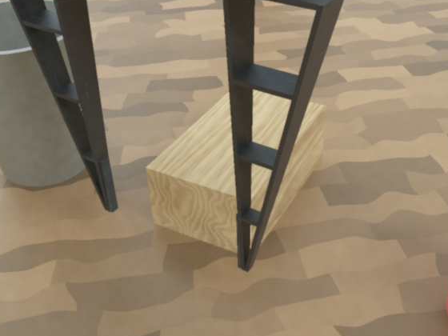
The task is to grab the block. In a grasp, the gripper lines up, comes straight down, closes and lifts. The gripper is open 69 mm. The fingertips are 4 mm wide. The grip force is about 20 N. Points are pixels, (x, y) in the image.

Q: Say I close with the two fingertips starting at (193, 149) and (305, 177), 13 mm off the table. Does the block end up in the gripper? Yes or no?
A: Yes
